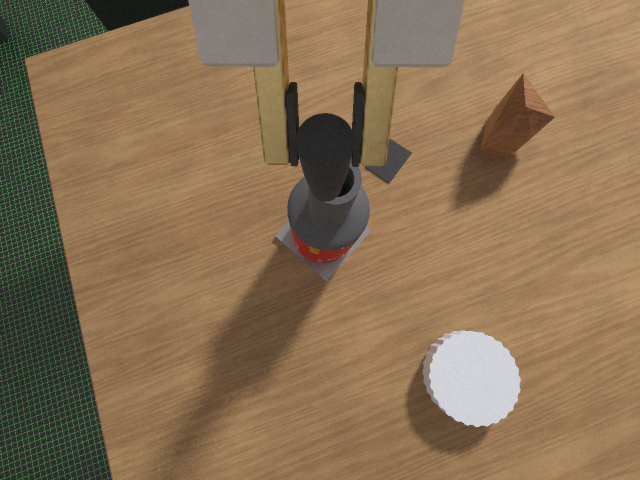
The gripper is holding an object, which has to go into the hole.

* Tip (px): (325, 186)
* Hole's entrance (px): (335, 178)
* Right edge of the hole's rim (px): (354, 182)
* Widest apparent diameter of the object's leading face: 31 px
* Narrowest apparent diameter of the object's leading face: 29 px
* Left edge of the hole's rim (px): (316, 175)
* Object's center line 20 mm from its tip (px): (325, 168)
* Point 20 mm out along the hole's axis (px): (339, 160)
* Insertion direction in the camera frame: [-0.03, 0.17, 0.98]
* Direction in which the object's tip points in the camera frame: [0.02, 0.16, 0.99]
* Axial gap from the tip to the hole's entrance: 0.0105 m
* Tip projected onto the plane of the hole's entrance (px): (324, 194)
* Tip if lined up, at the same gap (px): (337, 169)
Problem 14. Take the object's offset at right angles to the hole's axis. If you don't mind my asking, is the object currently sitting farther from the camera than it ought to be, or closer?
closer
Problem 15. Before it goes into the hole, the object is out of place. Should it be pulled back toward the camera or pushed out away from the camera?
Pushed out
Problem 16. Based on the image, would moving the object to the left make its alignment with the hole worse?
Yes
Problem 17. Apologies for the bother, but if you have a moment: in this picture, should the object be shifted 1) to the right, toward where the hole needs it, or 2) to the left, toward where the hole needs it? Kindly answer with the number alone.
1
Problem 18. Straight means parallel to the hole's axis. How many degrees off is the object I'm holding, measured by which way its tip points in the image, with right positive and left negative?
2.9°
